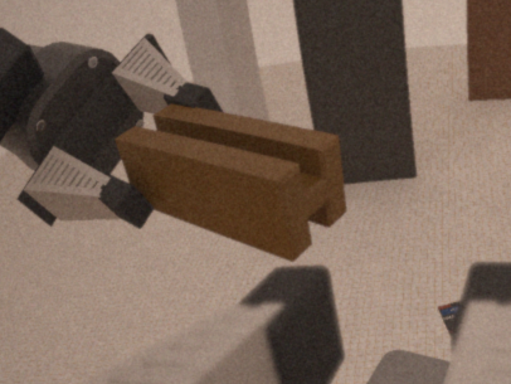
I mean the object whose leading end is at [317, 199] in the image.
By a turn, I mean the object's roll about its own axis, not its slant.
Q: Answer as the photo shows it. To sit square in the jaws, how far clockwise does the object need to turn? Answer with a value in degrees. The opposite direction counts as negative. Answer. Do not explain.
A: -23
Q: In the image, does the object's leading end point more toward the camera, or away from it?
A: toward
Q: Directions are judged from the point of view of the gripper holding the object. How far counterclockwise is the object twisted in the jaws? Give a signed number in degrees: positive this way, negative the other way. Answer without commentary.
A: 23
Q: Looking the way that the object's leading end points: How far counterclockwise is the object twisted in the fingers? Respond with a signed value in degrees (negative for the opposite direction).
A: 23
